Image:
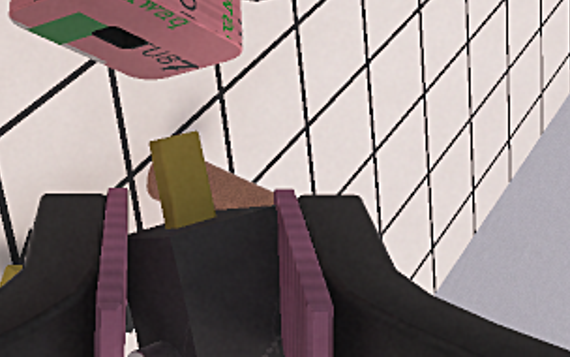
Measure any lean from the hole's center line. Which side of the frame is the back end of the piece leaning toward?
Right

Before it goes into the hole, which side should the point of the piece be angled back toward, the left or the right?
It should be angled back toward the right.

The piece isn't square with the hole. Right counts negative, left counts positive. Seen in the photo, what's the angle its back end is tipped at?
-12°

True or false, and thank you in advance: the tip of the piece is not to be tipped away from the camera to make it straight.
False

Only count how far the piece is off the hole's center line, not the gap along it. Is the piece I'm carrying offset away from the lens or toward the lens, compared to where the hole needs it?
It's offset away from the lens.

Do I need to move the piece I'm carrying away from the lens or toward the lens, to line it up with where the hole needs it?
I need to move it toward the lens.

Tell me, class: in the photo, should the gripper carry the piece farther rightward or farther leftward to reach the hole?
It should carry it farther leftward.

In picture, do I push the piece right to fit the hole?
No
